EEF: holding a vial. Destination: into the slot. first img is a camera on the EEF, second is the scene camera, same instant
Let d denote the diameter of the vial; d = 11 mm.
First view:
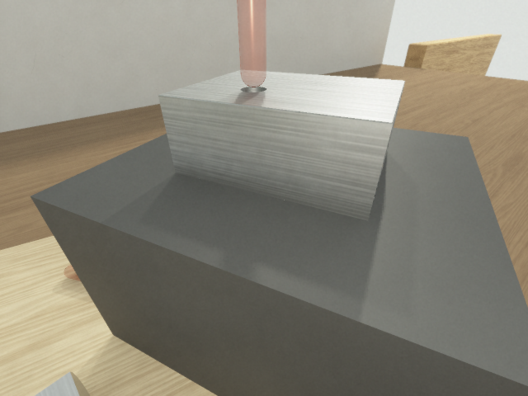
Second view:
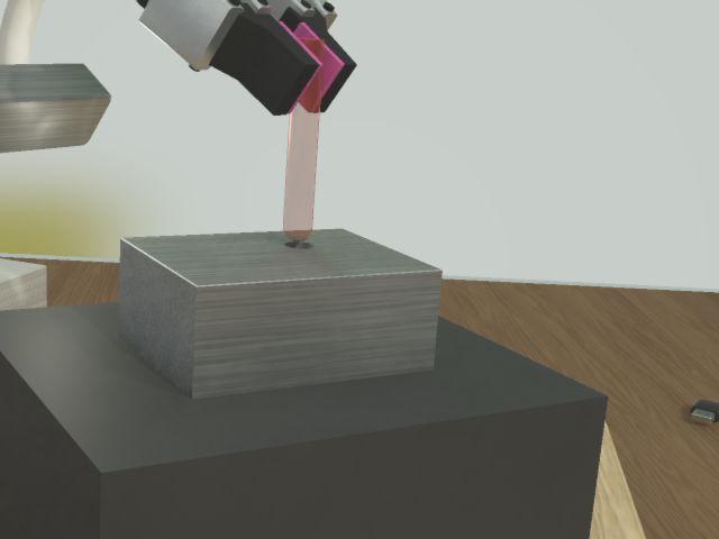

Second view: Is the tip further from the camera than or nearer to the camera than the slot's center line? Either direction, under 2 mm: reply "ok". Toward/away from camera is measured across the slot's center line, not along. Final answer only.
ok
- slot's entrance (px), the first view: [253, 89]
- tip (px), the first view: [253, 87]
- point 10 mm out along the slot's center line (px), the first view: [252, 64]
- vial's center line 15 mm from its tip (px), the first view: [252, 47]
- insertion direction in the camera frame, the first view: [0.01, 0.82, 0.57]
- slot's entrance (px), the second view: [299, 245]
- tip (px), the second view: [296, 241]
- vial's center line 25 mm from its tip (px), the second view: [300, 174]
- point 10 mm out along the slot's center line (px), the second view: [301, 218]
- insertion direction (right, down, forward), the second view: [-0.08, 0.97, 0.23]
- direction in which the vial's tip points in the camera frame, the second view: [-0.07, 0.97, 0.24]
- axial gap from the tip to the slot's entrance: 1.2 mm
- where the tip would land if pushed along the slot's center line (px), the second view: [296, 244]
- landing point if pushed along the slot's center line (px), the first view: [253, 89]
